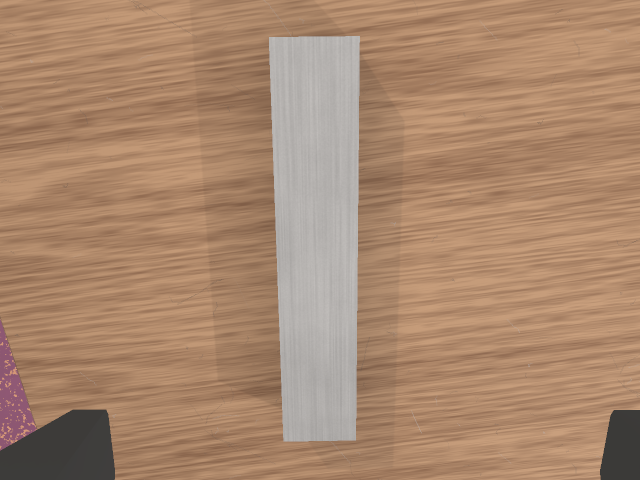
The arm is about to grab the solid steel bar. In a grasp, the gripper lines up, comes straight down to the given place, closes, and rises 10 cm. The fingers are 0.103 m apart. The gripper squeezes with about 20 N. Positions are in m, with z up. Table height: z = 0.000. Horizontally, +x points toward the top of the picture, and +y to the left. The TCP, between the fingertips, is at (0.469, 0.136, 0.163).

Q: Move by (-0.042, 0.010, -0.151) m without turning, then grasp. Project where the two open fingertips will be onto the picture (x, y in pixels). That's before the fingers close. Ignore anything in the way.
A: (215, 321) and (409, 322)

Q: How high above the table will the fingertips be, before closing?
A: 0.012 m

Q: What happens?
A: It swings in the fingers, since they grip too far from its center of mass.
